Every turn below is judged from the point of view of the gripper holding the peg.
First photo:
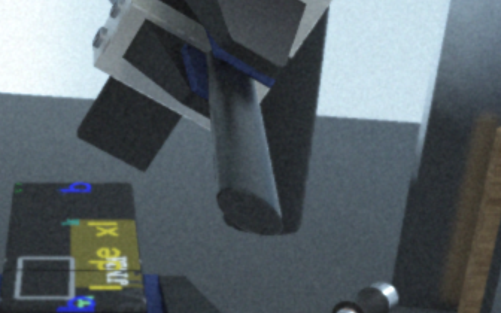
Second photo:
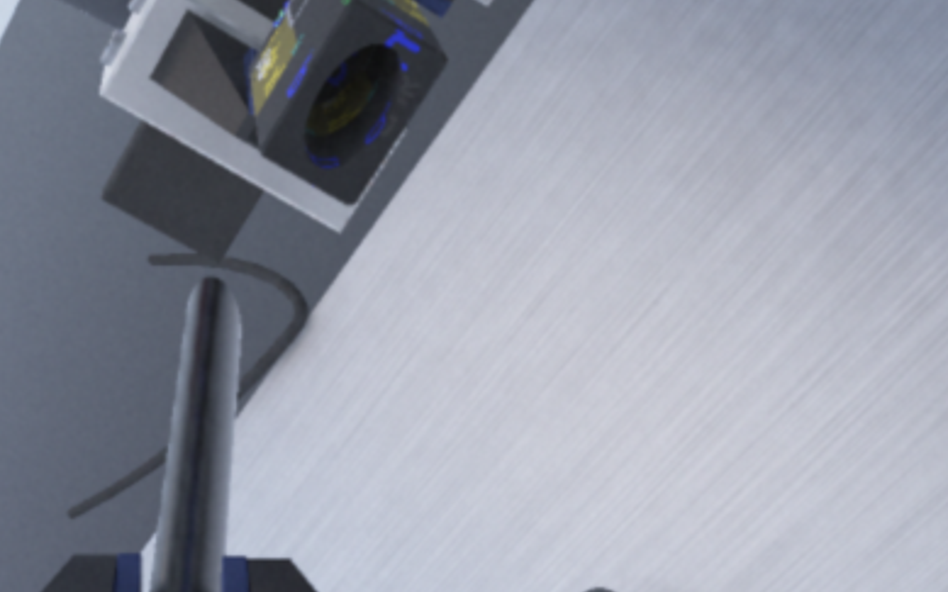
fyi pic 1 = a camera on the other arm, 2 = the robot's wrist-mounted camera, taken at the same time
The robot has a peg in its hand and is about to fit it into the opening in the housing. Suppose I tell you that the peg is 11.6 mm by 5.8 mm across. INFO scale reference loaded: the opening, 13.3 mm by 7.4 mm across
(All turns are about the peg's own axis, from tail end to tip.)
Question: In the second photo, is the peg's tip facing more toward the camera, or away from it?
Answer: away

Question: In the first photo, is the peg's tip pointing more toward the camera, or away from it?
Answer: toward

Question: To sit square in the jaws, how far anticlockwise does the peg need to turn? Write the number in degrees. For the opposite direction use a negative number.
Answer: -4
